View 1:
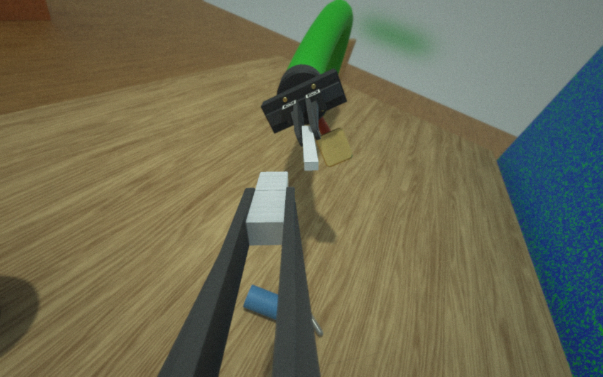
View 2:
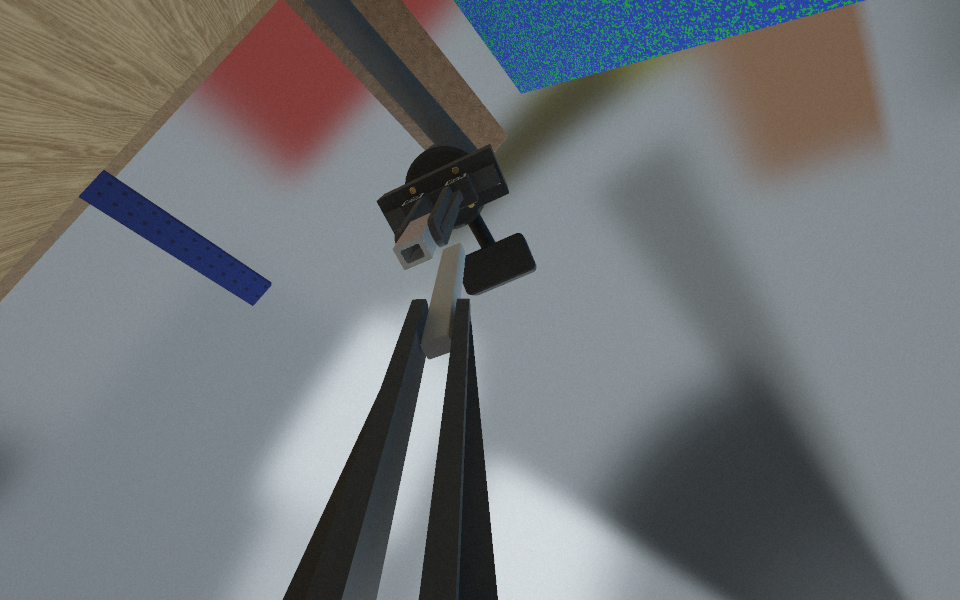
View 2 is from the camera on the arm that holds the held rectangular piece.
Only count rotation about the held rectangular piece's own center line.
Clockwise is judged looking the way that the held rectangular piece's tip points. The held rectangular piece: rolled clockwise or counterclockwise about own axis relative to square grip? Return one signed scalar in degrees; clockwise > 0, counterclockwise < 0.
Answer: -22

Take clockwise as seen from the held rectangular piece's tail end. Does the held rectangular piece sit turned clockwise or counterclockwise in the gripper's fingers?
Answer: Counterclockwise

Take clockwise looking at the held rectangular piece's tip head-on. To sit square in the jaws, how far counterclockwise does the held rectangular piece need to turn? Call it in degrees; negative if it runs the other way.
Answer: +22
